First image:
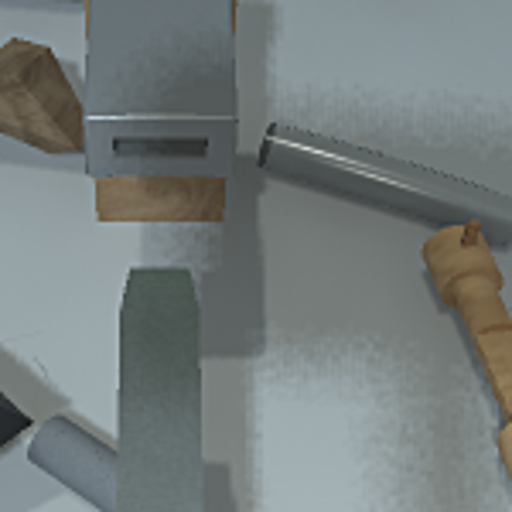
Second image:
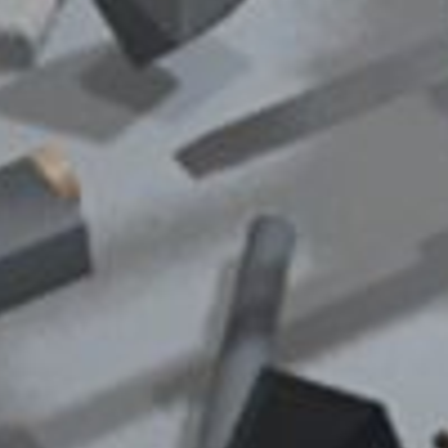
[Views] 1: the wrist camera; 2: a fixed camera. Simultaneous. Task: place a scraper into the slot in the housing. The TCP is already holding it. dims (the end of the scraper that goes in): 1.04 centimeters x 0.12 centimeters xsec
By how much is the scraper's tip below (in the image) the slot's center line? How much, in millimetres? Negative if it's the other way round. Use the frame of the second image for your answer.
0.6
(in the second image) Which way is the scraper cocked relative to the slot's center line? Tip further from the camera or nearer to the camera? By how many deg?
0 deg
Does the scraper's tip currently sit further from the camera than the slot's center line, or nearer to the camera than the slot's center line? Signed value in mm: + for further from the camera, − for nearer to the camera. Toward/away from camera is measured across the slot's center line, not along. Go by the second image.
0.4
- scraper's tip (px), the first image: [159, 269]
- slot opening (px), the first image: [160, 148]
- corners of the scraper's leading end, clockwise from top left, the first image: [129, 267], [189, 267], [189, 270], [130, 270]
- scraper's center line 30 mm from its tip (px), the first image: [159, 444]
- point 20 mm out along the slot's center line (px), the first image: [160, 242]
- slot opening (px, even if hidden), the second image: [61, 214]
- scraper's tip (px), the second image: [183, 166]
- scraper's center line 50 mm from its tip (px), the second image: [416, 66]
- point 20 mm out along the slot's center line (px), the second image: [160, 172]
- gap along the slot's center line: 24.5 mm
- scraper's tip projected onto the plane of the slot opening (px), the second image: [62, 217]
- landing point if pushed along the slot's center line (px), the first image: [159, 151]
